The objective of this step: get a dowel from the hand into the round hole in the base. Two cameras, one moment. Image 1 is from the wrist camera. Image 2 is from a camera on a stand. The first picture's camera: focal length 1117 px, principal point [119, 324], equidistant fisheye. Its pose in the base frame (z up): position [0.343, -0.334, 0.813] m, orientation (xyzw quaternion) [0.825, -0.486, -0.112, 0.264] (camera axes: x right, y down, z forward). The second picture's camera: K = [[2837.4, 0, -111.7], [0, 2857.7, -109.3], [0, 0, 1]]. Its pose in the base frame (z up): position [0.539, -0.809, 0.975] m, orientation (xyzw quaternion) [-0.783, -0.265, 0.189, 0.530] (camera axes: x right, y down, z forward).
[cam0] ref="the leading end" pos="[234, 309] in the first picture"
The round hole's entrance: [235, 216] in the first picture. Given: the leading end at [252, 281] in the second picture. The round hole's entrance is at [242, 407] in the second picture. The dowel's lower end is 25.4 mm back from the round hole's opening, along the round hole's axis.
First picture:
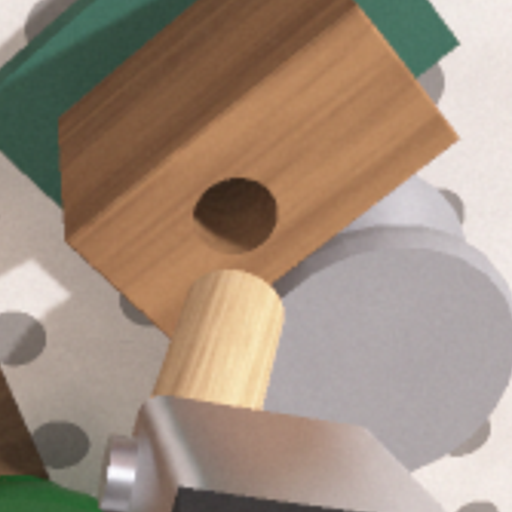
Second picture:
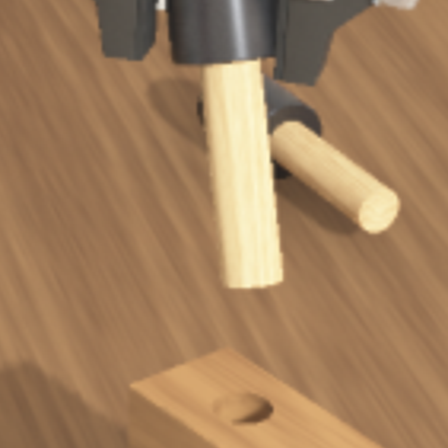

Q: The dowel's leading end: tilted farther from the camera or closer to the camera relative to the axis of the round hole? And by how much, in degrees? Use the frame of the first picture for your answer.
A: 2° closer
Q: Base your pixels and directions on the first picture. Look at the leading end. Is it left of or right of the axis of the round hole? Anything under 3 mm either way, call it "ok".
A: left
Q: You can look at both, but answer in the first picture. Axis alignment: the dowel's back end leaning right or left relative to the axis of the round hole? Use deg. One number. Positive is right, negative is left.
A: -21
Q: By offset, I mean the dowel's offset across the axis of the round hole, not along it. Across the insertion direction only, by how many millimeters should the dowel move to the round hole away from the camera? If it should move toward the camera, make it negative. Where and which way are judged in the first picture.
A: +2.4 mm
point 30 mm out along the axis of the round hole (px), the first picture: [276, 338]
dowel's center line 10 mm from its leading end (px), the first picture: [217, 366]
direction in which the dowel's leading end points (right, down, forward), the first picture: [0.26, -0.64, 0.72]
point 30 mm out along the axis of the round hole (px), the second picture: [246, 271]
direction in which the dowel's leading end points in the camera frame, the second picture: [0.11, 0.99, 0.02]
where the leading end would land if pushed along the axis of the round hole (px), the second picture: [248, 396]
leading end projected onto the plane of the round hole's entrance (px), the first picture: [204, 210]
